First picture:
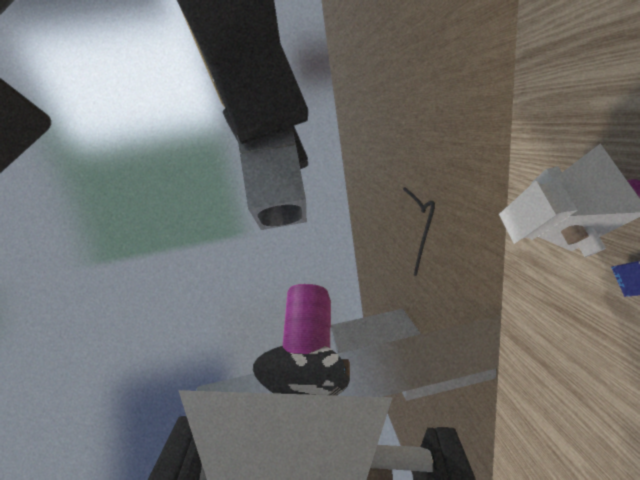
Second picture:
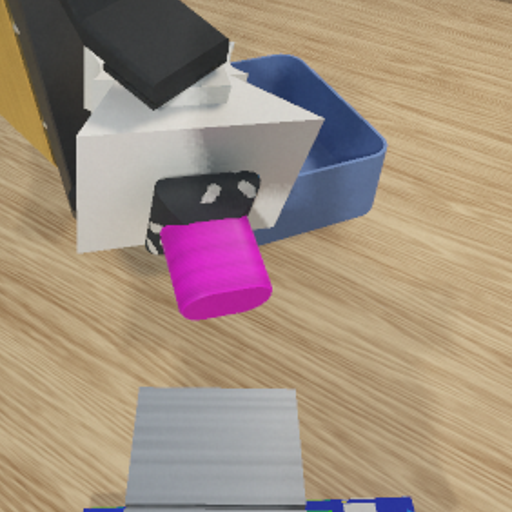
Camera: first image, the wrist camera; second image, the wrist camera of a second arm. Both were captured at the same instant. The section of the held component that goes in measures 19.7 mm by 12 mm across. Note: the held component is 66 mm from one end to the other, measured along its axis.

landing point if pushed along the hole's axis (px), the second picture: (227, 427)
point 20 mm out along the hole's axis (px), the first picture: (291, 279)
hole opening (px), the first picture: (281, 216)
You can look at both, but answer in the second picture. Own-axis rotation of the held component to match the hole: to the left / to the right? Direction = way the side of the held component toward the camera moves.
left
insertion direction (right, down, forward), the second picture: [0.00, 0.68, -0.74]
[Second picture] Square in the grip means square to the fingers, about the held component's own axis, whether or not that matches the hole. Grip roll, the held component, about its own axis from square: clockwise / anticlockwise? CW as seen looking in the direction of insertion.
anticlockwise
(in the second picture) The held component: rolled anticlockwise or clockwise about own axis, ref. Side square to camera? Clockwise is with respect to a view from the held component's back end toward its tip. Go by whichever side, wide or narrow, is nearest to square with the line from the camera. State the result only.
anticlockwise
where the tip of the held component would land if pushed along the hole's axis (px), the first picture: (295, 215)
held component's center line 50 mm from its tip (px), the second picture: (172, 121)
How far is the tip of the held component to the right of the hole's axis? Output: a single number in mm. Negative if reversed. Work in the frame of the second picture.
1.8
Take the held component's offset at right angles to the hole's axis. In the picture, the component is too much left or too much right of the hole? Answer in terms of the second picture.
Too much right
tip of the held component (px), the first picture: (310, 294)
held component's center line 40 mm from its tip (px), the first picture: (301, 452)
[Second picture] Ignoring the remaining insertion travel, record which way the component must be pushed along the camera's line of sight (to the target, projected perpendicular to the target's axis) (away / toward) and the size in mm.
Toward, 4.6 mm
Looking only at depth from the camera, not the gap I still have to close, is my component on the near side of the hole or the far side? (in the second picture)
It's on the far side.
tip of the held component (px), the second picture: (227, 303)
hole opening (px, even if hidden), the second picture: (216, 413)
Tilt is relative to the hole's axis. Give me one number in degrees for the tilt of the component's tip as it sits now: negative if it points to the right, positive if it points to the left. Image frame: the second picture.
-16°
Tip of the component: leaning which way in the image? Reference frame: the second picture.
Right
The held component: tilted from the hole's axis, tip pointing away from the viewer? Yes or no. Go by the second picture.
yes
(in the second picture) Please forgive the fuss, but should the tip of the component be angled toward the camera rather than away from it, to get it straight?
Yes
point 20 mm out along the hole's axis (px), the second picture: (218, 312)
